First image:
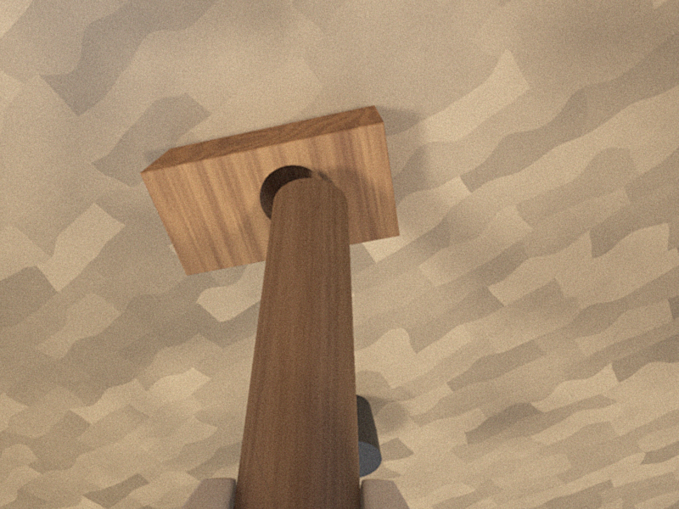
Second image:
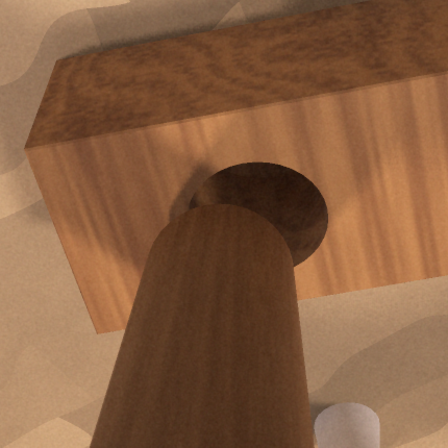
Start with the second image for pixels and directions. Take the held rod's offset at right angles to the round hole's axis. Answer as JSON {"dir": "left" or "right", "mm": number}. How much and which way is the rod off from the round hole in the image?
{"dir": "left", "mm": 6.5}

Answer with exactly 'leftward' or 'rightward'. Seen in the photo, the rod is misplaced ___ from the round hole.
leftward

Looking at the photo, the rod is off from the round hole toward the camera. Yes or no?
No

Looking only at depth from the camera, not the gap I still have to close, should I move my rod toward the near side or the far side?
Toward the near side.

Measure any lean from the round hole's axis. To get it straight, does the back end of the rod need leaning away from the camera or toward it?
Away from the camera

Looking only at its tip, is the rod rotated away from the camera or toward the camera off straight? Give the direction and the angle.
Away from the camera, 20°

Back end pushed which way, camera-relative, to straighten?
Away from the camera.
